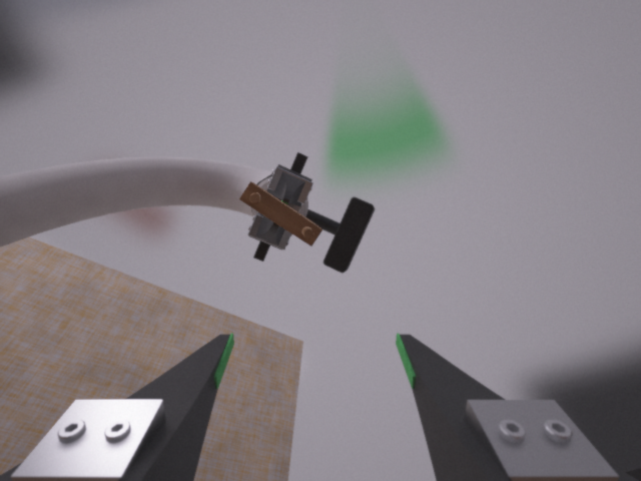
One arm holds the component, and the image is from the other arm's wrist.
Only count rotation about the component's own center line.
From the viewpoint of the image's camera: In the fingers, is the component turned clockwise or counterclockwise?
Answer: clockwise
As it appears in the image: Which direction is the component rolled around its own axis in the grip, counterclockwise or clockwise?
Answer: clockwise
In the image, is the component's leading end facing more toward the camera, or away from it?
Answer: toward
